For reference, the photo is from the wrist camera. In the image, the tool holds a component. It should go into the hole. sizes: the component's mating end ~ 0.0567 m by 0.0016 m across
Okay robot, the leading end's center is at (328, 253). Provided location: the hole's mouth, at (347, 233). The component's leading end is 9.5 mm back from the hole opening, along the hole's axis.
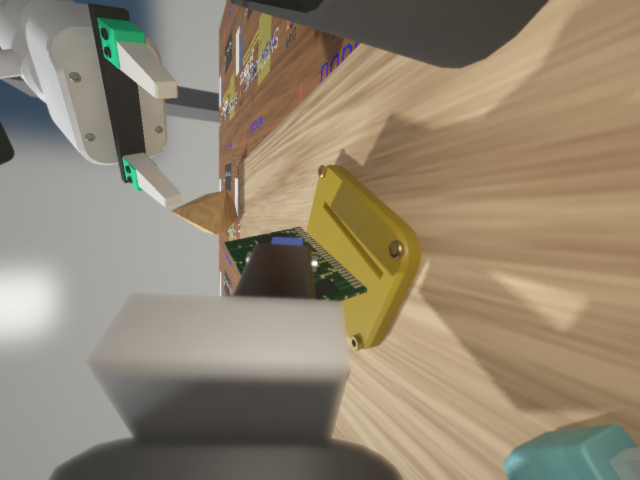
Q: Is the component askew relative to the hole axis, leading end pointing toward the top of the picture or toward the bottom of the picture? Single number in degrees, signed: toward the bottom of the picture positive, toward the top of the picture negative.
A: -10.7

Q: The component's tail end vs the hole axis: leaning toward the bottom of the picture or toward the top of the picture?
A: down

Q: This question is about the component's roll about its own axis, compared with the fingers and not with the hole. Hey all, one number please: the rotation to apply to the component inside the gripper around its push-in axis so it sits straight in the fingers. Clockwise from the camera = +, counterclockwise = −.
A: 8.1°

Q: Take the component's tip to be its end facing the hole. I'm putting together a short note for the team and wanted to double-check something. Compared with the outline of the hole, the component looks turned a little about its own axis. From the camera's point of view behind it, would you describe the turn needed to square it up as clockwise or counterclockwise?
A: Clockwise

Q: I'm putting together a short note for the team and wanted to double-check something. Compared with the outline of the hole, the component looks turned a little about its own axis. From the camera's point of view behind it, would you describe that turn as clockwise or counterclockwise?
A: Counterclockwise

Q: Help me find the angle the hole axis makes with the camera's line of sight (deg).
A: 59.7°

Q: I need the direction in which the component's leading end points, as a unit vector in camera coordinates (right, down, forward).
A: [0.88, -0.21, 0.43]

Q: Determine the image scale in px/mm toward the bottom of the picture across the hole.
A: 2.3

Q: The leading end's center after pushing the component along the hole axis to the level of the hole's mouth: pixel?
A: (347, 252)

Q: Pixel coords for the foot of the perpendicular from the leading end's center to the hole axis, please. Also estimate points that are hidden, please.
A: (328, 233)
